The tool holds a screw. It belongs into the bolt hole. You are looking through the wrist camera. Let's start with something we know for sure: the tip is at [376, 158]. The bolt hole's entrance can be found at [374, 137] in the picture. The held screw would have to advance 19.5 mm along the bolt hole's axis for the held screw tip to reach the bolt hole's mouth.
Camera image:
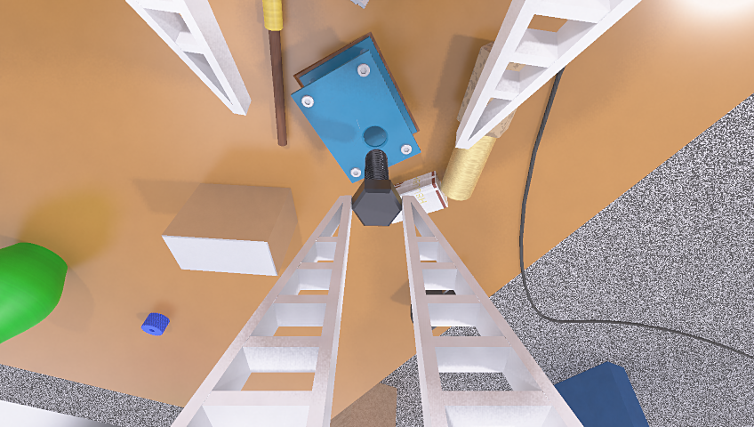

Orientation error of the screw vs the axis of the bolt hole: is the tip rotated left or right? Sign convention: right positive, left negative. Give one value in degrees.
0
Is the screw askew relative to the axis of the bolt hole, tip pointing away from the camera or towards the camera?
Away
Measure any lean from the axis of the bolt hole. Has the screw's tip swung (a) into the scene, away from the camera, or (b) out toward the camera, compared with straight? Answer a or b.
a
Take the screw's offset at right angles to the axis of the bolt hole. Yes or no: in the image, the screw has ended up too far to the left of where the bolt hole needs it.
No
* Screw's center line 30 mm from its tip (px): [376, 195]
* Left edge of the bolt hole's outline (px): [363, 137]
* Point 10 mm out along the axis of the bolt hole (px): [374, 148]
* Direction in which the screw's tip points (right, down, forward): [-0.01, -0.58, 0.82]
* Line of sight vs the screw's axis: 26°
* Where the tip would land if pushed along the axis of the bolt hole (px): [376, 137]
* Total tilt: 4°
